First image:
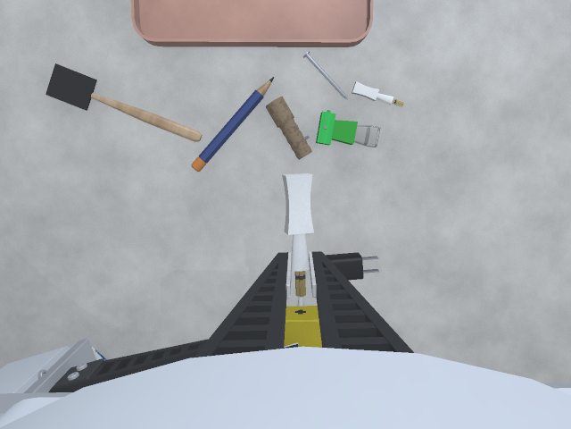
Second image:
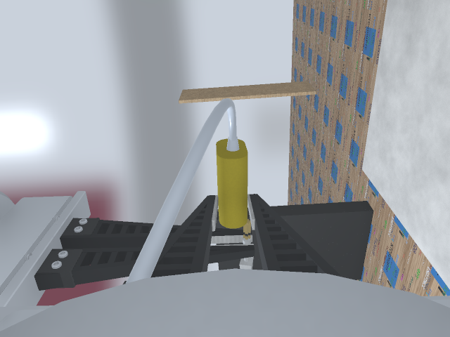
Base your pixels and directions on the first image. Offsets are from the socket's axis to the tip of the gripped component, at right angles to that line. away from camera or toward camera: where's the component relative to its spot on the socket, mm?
away from camera, 7.3 mm
